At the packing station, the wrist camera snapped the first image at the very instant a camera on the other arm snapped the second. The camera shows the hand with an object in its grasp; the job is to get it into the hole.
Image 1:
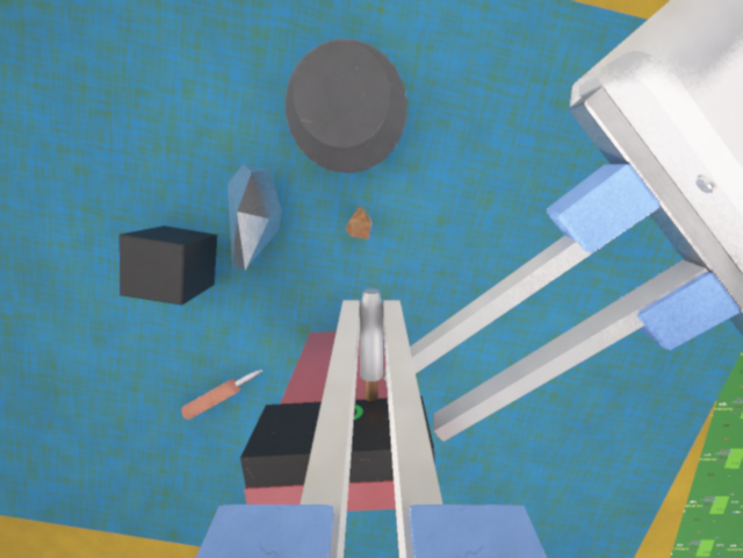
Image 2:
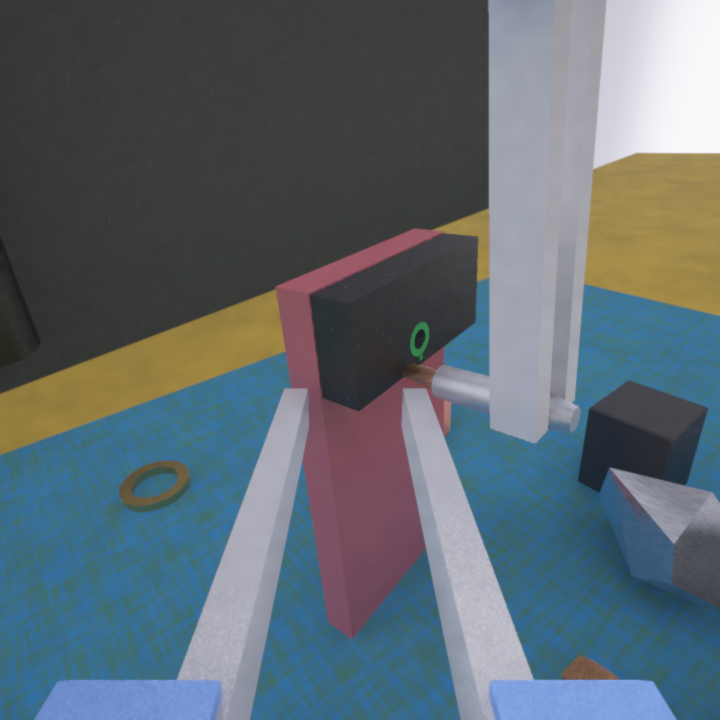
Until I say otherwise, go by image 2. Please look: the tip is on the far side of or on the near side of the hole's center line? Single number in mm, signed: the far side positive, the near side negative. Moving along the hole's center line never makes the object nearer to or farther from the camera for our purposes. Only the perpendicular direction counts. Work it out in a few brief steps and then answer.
Image 2: tip at x=407, y=371, hole at x=419, y=339
Image 1: tip at x=371, y=398, hole at x=349, y=412
Let g be the gap along the axis, d the offset away from image 2's camera, and s the offset downward in image 2
s ≈ 9.8 mm
In image 2 it looks -1.0 mm out along the axis: 0.87 g + 0.49 d - 0.02 s = -1.0
In image 1 it looks 9.2 mm across the axis (right is positive): -0.79 d + 0.62 s = 9.2
Solving: g = 1.3 mm, d = -4.0 mm
Final answer: -4.0

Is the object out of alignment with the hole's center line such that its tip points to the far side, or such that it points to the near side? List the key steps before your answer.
Tip at x=407, y=371
30 mm back along its center line: x=507, y=400
If it were straight, that would be at x=511, y=402
The difference has a component of 3.2 px to the near side
At about 1.35 px/mm, that's 3.2 / 1.35 = 2.4 mm
Its back end leans asin(2.4 / 30) = 5° that way, so its tip points to the far side
Final answer: Far side
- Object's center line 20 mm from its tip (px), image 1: x=371, y=354
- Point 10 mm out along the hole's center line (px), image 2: x=450, y=346
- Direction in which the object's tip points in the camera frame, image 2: [-0.73, -0.21, 0.65]
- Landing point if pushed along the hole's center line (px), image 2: x=403, y=370
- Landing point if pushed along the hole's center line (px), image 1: x=371, y=401
